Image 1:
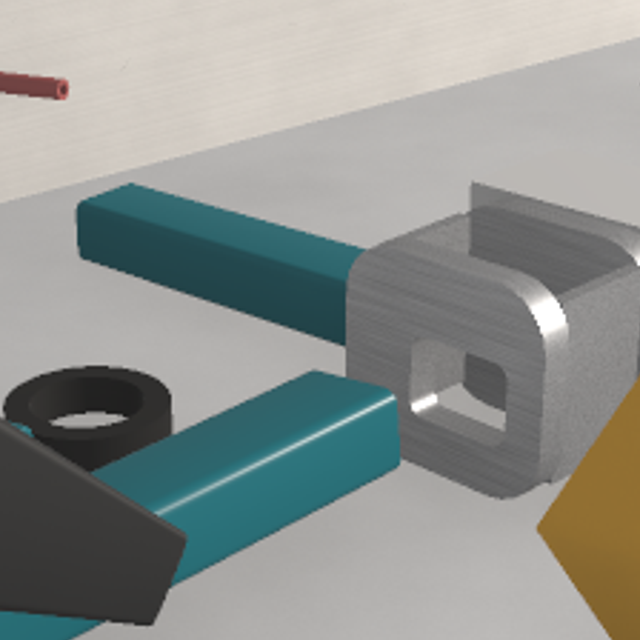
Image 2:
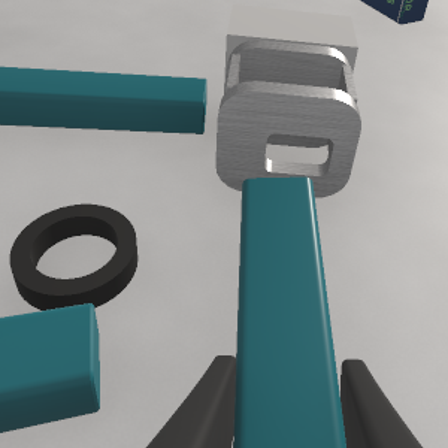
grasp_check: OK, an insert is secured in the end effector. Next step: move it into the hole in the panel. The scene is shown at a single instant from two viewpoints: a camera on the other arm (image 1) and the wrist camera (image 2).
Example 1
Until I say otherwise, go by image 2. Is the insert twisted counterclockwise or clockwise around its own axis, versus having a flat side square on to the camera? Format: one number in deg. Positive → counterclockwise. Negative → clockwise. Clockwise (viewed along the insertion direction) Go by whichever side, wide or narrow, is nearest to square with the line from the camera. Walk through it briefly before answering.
Across its leading end, its midline runs from [244, 196] to [310, 194]
Square to the camera, that would run from [244, 197] to [310, 194]
So it's rolled about 2° clockwise
So: -2
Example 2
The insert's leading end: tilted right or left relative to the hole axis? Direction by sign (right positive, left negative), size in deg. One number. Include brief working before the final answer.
Leading end at [277, 195]
50 mm back along its center line: [284, 338]
If it were straight, that would be at [274, 337]
The difference has a component of 9.1 px right
At about 4.14 px/mm, that's 9.1 / 4.14 = 2.2 mm
Its back end leans asin(2.2 / 50) = 3° that way, so its leading end points left
So: -3
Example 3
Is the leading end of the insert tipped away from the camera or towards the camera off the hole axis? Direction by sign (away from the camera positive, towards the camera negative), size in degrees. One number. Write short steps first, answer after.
Leading end at [277, 195]
50 mm back along its center line: [284, 338]
If it were straight, that would be at [274, 337]
The difference has a component of 0.6 px away from the camera
At about 2.39 px/mm, that's 0.6 / 2.39 = 0.3 mm
Its back end leans asin(0.3 / 50) = 0° that way
So: 0
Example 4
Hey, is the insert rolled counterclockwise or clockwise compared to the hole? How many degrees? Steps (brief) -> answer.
Across its leading end, its midline runs from [244, 196] to [310, 194]
Matched to the hole, that would run from [244, 193] to [309, 197]
So it's rolled about 6° counterclockwise
So: 6° counterclockwise
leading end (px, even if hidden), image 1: [354, 418]
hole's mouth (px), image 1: [457, 391]
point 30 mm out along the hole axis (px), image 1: [344, 442]
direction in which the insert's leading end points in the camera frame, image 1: [0.77, -0.33, 0.54]
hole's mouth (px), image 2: [298, 155]
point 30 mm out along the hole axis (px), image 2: [300, 217]
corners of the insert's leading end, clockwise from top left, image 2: [243, 178], [310, 177], [309, 211], [245, 213]
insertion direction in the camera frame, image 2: [0.00, -0.59, 0.81]
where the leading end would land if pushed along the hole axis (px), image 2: [278, 156]
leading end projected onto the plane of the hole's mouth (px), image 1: [428, 385]
